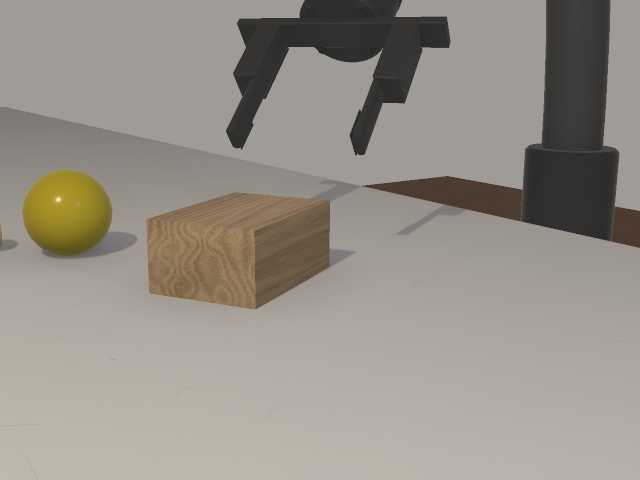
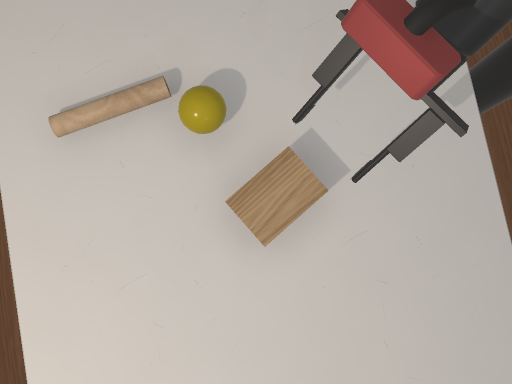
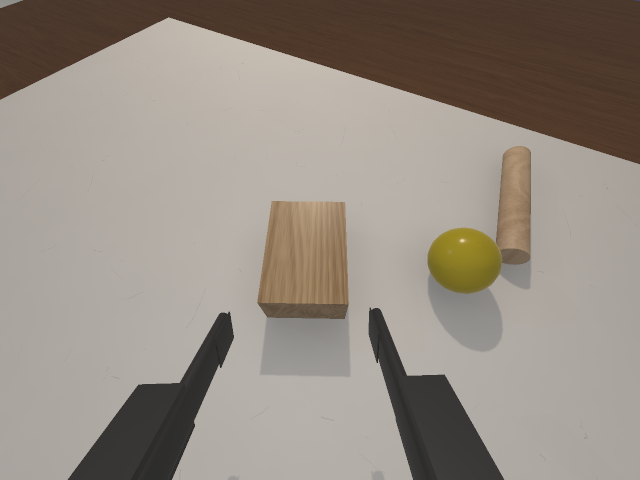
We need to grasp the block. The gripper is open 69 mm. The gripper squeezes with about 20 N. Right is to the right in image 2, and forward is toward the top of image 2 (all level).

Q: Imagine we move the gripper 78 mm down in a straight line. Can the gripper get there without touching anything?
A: No
